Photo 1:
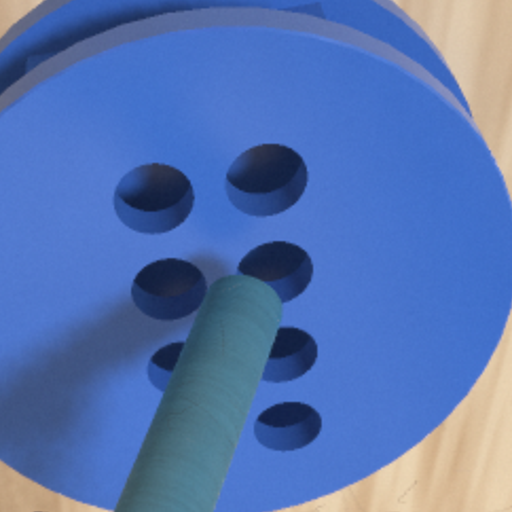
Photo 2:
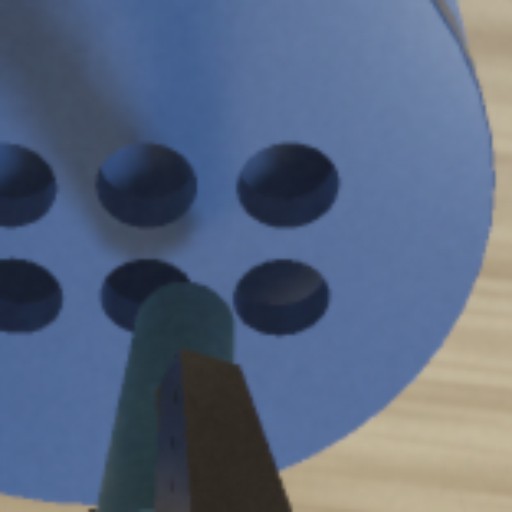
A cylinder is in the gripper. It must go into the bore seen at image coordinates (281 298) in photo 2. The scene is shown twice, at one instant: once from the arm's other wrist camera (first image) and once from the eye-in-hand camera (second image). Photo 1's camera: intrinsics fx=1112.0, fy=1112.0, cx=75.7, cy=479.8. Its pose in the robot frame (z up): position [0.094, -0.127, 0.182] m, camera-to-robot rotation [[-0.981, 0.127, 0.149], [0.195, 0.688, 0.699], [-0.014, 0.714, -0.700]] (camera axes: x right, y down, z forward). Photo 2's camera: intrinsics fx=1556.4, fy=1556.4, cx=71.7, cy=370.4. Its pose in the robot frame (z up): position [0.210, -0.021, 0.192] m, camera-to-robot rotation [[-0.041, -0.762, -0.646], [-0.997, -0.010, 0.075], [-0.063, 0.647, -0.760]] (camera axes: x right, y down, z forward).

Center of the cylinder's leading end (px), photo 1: [243, 306]
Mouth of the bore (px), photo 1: [266, 181]
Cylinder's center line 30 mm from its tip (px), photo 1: [188, 447]
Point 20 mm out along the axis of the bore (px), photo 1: [281, 255]
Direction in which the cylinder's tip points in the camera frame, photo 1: [0.34, -0.74, 0.58]
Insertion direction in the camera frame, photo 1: [0.01, -0.71, 0.70]
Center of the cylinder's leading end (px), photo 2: [184, 329]
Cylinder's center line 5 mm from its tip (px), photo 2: [183, 343]
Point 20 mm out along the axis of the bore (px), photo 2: [287, 399]
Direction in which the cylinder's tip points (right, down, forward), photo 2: [0.11, -0.35, 0.93]
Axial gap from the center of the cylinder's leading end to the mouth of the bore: 13.9 mm
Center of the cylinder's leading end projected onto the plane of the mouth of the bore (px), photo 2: [185, 261]
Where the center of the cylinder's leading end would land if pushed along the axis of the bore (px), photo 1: [235, 254]
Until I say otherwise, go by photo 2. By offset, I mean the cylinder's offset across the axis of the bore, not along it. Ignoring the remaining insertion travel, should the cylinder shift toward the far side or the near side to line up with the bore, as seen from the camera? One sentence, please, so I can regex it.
It should shift toward the far side.
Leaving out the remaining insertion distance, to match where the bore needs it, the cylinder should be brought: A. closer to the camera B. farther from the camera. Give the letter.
B
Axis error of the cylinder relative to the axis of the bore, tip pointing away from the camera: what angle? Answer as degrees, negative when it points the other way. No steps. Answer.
+20
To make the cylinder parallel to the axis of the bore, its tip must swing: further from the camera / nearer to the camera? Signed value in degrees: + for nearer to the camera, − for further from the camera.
+20
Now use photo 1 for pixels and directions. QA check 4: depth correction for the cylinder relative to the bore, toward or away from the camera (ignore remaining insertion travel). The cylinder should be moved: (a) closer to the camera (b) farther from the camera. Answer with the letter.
a
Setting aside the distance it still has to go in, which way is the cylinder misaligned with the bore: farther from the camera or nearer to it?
Farther
